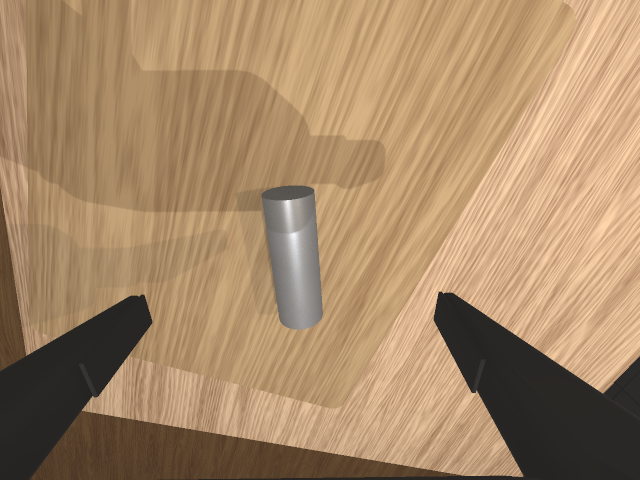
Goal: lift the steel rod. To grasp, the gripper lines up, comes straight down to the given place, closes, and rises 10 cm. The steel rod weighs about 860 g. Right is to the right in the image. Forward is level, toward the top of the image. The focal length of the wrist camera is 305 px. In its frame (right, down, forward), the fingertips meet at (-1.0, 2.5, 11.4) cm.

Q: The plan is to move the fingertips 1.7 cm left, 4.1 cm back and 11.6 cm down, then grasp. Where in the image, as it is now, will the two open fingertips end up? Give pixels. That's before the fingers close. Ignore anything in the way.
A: (214, 258) and (352, 257)

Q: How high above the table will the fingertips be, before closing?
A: 1.4 cm

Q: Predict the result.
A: It's held firmly, and lifts cleanly.
